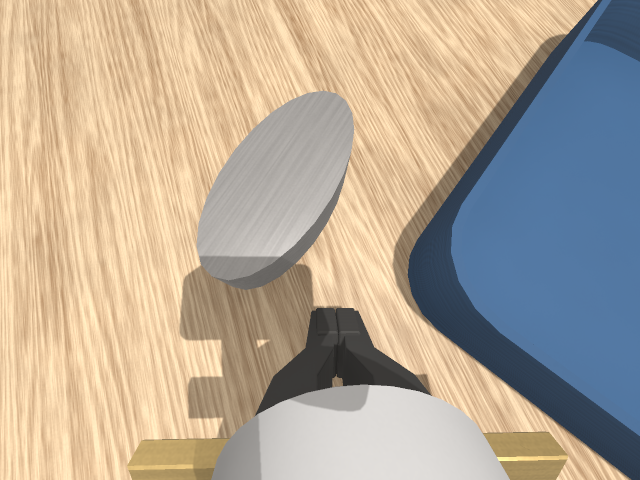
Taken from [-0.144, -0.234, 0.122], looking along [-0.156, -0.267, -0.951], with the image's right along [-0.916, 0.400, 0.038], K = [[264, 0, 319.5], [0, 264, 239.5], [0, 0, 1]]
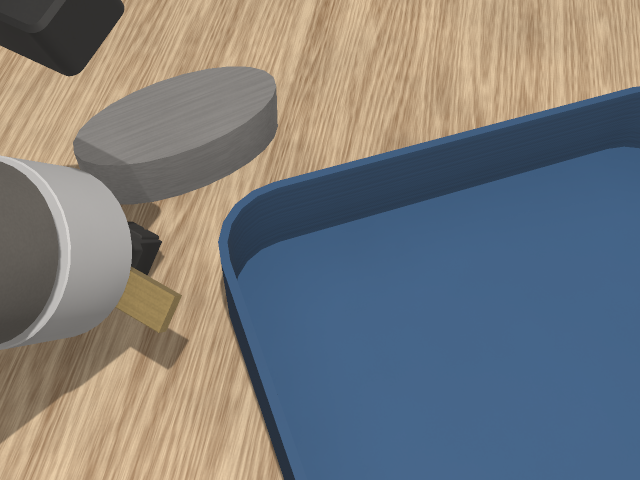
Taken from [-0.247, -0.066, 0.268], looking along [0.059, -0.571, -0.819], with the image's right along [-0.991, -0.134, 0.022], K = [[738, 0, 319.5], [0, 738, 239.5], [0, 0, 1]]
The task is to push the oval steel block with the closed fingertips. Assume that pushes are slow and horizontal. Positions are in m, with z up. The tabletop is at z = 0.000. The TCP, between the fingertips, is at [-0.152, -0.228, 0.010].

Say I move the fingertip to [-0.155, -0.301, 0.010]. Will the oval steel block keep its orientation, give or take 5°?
No

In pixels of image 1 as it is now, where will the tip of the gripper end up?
[276, 181]

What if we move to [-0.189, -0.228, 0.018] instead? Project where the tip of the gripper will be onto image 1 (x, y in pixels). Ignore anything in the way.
[419, 290]

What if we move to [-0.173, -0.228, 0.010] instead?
[378, 308]

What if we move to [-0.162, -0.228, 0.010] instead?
[354, 319]

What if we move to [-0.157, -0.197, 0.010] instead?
[380, 405]
